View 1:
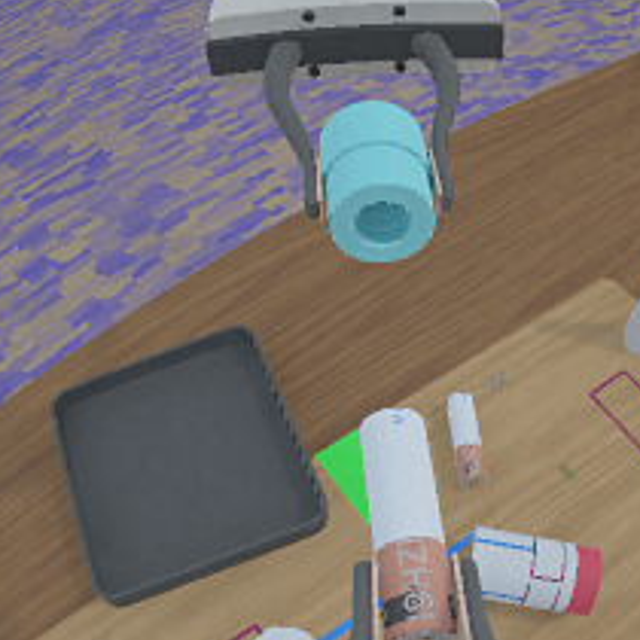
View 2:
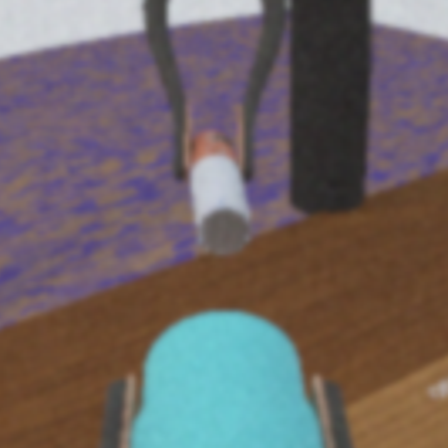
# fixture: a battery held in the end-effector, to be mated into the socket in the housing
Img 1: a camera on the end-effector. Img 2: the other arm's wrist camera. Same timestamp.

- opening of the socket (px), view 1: (382, 225)
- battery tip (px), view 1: (391, 426)
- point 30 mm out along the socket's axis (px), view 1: (393, 303)
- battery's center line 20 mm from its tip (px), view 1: (403, 504)
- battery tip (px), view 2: (224, 231)
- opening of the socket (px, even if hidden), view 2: (222, 374)
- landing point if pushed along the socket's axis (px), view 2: (238, 391)
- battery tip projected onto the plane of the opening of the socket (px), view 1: (371, 237)
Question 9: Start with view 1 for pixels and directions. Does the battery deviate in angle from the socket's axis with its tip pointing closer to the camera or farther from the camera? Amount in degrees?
1 deg farther
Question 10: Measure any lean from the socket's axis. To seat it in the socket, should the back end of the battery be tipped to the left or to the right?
left
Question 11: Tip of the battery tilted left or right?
Left
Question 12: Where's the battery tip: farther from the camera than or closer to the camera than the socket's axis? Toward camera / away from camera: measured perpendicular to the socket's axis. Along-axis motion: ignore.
farther
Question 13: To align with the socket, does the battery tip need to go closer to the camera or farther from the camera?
closer
